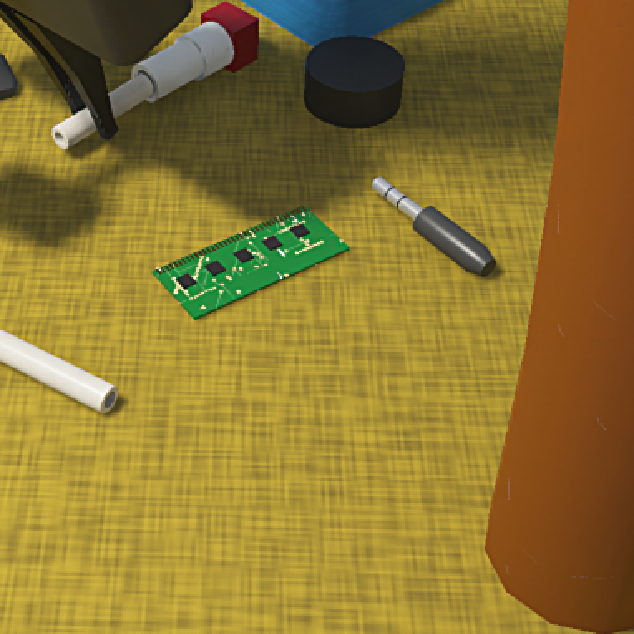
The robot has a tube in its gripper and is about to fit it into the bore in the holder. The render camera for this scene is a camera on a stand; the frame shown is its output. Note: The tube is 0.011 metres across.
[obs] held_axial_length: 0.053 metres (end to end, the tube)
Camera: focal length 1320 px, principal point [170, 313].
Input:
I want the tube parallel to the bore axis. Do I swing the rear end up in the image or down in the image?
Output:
Up
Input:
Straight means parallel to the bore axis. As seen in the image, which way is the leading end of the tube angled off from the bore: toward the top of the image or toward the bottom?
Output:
top
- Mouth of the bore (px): [144, 83]
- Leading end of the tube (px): [145, 84]
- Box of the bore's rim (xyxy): [135, 70, 153, 95]
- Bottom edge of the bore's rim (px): [151, 95]
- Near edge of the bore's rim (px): [151, 79]
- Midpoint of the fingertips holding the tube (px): [97, 125]
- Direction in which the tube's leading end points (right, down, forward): [0.71, -0.53, 0.47]
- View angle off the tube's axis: 58°
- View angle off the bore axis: 58°
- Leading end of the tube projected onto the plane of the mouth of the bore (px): [149, 82]
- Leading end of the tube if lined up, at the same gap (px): [141, 85]
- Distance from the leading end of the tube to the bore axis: 3.7 mm
